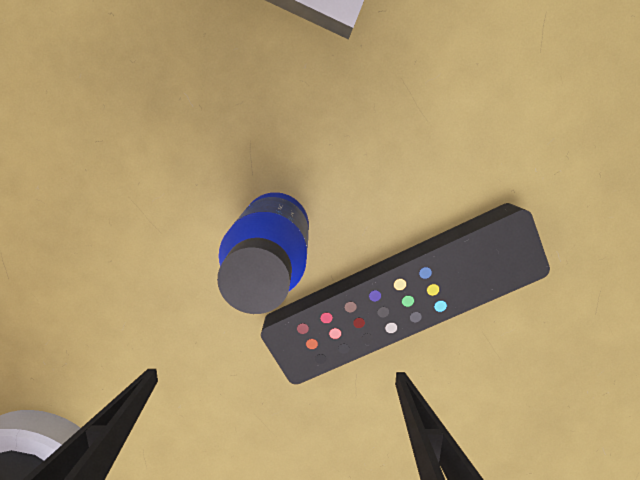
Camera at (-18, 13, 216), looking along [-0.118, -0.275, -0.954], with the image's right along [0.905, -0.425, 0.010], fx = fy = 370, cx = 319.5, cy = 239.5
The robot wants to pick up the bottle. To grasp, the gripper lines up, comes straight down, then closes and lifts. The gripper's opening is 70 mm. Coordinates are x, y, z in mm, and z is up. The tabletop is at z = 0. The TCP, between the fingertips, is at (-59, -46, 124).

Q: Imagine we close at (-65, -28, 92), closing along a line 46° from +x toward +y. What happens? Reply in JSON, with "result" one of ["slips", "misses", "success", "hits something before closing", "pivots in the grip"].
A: {"result": "misses"}
